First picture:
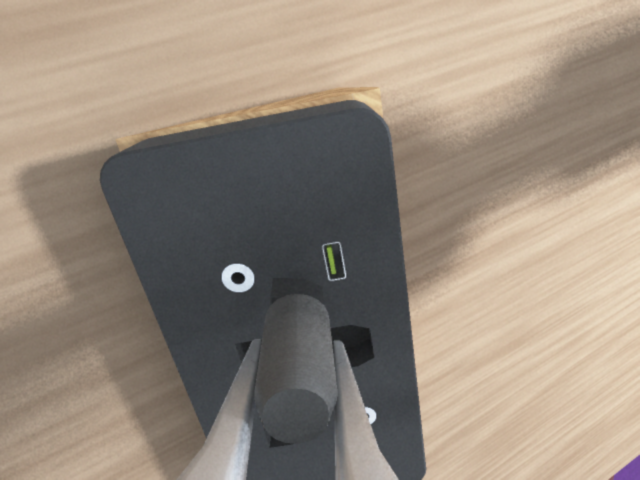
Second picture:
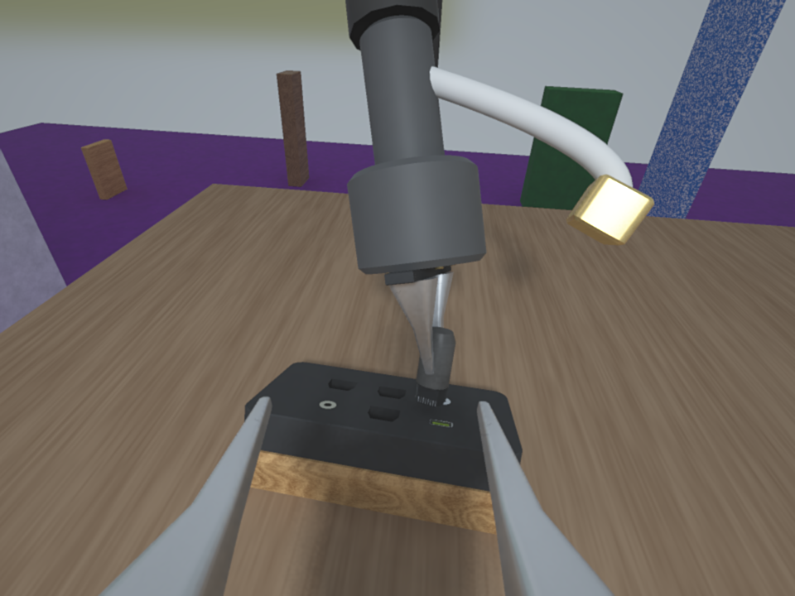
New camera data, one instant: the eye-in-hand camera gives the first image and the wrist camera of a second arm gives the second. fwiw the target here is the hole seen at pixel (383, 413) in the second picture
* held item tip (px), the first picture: [297, 303]
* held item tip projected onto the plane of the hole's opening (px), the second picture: [428, 410]
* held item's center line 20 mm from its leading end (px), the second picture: [434, 369]
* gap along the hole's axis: 0.0073 m
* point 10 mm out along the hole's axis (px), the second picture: [385, 398]
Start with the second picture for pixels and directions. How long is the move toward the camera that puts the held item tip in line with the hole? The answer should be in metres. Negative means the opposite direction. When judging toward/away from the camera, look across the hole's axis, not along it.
0.0118
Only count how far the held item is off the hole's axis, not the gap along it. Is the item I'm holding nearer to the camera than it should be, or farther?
It's farther than it should be.
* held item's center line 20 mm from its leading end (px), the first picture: [296, 342]
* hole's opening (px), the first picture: [350, 346]
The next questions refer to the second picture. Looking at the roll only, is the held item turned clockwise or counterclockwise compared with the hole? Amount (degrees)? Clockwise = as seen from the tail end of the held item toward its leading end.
12° clockwise
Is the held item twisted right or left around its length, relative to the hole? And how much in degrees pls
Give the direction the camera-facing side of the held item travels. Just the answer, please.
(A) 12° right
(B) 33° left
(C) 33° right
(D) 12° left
D
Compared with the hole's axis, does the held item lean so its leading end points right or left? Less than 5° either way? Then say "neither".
neither
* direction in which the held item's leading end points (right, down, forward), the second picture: [-0.13, 0.97, 0.22]
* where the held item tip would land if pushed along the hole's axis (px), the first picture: [298, 291]
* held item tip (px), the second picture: [429, 399]
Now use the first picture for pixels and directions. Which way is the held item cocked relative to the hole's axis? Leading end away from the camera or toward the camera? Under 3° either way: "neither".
neither
